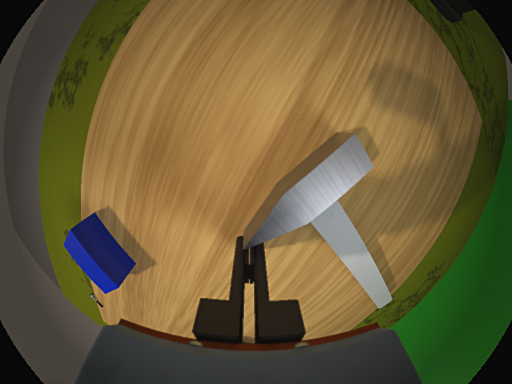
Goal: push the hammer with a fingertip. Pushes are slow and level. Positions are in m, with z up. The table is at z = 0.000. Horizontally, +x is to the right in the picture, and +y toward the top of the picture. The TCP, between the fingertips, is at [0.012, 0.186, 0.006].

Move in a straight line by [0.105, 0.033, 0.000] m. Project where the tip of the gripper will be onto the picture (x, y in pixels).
[385, 200]

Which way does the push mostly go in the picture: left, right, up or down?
right

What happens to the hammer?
It slides, and turns counterclockwise by about 55° (seen from above).

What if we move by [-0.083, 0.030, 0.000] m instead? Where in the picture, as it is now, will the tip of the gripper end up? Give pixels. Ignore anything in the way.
[136, 205]

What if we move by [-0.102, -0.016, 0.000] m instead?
[134, 252]
